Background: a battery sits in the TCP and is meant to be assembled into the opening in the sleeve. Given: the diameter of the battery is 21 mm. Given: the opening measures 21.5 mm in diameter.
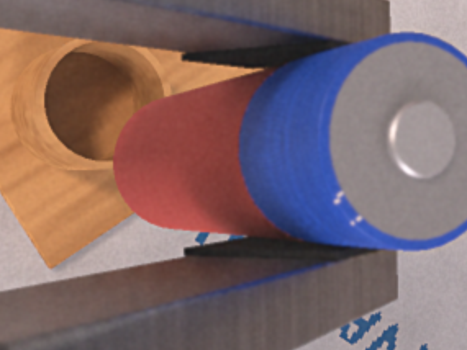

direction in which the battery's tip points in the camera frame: [-0.50, 0.11, 0.86]
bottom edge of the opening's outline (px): [113, 160]

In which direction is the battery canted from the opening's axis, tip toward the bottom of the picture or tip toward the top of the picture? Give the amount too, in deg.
1 degree down
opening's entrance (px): [106, 100]
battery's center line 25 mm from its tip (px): [238, 156]
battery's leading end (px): [179, 162]
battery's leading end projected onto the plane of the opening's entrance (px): [132, 163]

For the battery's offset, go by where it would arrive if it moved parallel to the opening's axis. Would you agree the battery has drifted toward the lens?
No

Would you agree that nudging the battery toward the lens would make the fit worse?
No
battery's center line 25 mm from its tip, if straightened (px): [244, 159]

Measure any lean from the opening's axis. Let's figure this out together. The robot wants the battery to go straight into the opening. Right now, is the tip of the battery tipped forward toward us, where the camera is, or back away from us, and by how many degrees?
Back away from us, 2 degrees.

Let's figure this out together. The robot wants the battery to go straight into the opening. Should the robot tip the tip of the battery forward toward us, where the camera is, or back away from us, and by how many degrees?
Forward toward us, 2 degrees.
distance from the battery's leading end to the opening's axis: 12.1 mm
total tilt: 2 degrees
